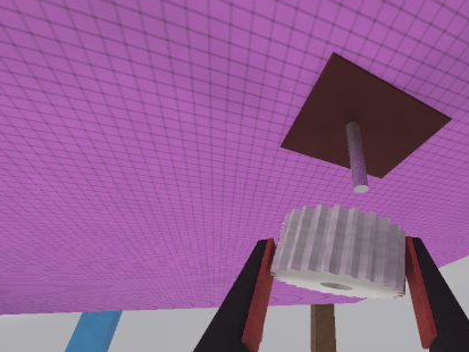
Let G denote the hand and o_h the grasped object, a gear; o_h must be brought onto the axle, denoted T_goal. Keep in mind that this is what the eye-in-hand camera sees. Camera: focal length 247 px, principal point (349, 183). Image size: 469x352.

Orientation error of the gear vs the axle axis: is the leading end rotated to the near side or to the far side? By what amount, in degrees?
1° to the near side

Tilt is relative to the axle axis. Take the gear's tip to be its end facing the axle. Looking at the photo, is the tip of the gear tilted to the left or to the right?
To the right.

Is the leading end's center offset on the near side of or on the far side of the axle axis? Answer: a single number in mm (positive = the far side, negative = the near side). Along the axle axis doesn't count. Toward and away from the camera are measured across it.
-38.2

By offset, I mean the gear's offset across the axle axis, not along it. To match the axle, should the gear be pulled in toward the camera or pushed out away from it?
Pushed out

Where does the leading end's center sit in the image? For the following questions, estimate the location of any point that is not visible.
(344, 232)

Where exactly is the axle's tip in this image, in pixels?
(361, 189)

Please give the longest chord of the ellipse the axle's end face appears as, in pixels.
15

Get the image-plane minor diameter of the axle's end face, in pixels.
8

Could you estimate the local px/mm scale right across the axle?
1.6

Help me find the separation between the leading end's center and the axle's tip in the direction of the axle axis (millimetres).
43.6

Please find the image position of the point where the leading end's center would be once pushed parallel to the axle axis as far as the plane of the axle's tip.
(338, 152)
